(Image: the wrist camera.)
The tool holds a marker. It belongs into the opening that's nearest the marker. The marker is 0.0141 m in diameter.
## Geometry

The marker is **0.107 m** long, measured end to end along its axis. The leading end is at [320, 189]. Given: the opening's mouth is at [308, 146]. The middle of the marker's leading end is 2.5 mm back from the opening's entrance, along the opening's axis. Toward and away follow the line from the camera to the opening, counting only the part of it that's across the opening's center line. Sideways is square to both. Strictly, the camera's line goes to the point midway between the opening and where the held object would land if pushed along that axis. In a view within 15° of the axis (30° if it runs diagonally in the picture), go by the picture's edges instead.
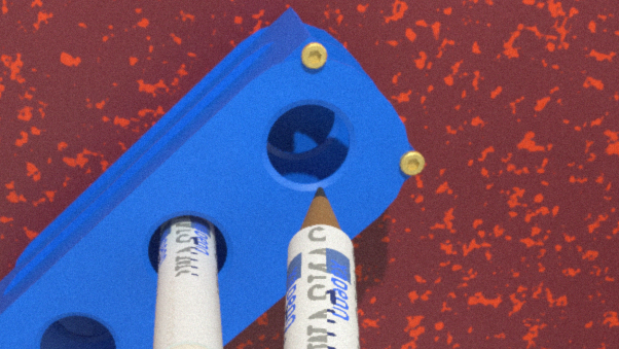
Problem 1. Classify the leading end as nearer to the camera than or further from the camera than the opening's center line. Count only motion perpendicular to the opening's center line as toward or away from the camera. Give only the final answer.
Further
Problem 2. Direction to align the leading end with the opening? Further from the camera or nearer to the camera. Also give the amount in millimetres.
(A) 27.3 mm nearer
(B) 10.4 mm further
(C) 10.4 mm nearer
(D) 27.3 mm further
C
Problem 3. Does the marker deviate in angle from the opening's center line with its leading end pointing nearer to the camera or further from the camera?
Nearer
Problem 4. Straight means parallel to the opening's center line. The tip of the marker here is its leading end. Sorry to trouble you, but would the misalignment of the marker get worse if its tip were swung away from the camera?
No
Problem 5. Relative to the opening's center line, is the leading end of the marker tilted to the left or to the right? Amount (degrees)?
11 degrees right
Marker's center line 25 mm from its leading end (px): [320, 250]
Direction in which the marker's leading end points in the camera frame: [0.10, -0.57, 0.82]
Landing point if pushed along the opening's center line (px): [318, 185]
